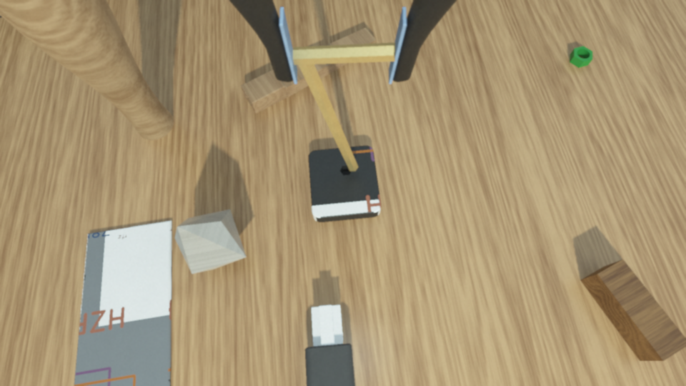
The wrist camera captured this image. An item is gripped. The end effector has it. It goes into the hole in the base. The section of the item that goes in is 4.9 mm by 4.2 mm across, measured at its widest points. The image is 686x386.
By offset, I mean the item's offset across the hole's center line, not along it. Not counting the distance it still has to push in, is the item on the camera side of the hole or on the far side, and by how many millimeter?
On the camera side, 1.1 mm.

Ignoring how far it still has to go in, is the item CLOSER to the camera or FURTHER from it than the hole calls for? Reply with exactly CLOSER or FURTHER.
CLOSER

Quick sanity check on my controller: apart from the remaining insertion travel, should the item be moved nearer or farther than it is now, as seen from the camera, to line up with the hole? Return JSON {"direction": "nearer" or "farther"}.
{"direction": "farther"}

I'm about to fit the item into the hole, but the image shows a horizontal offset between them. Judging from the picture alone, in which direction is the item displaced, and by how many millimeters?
Right, 3.4 mm.

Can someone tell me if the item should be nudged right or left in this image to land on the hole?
It should be nudged left.

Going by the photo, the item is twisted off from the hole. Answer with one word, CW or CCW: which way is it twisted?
CW

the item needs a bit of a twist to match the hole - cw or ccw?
ccw

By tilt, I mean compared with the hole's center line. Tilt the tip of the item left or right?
Left

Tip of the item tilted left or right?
Right
